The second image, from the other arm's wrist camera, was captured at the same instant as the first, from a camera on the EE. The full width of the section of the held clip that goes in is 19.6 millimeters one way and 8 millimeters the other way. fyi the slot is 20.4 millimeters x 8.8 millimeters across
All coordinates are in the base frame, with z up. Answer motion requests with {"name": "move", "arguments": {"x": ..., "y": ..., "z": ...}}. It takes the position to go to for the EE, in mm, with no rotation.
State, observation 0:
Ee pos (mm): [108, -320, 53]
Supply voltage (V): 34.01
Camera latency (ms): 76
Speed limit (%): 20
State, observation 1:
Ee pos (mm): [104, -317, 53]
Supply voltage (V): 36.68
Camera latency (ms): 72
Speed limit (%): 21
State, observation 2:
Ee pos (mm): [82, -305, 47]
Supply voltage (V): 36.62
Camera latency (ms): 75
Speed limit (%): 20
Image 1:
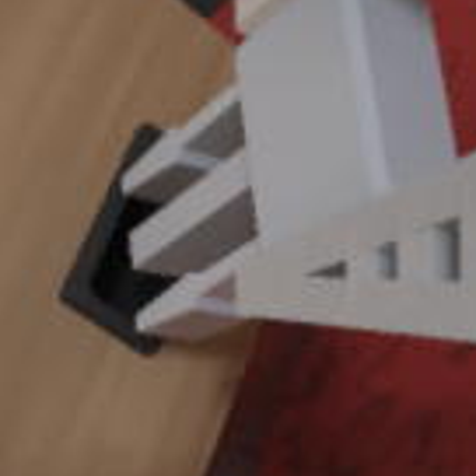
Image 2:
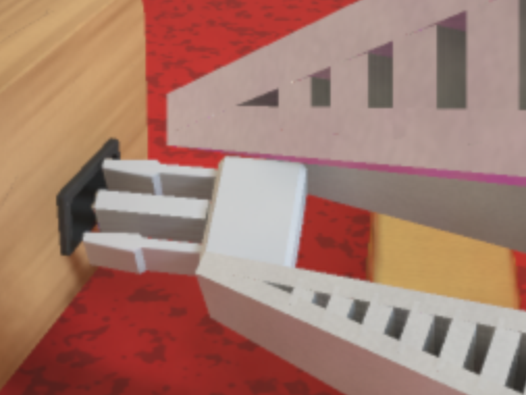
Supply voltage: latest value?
36.62 V
